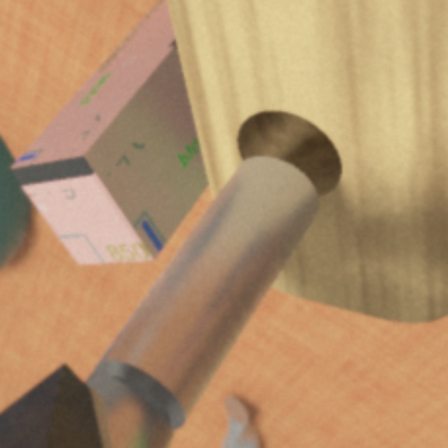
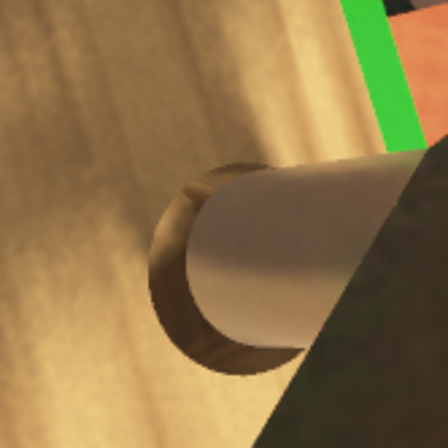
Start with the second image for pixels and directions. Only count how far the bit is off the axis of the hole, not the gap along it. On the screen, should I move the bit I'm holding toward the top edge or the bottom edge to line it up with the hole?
bottom
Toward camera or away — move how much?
1.2 mm away from the camera.
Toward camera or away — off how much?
1.2 mm toward the camera.
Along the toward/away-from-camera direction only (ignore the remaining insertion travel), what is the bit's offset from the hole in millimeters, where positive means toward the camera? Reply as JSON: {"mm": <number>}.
{"mm": 1.2}
